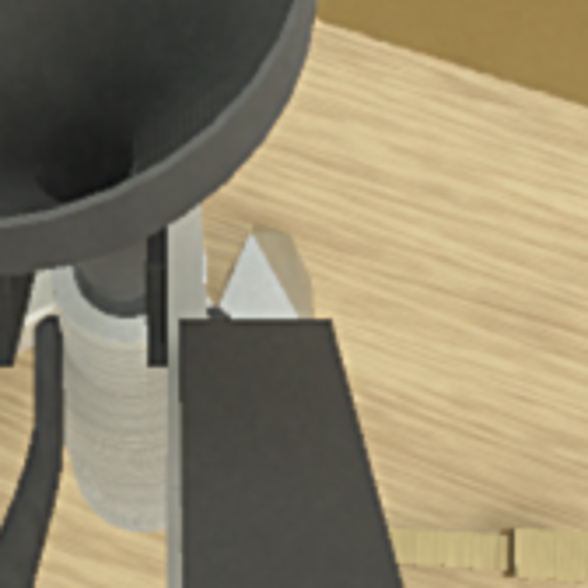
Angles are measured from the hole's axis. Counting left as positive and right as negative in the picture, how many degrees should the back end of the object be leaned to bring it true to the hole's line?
-6.5°
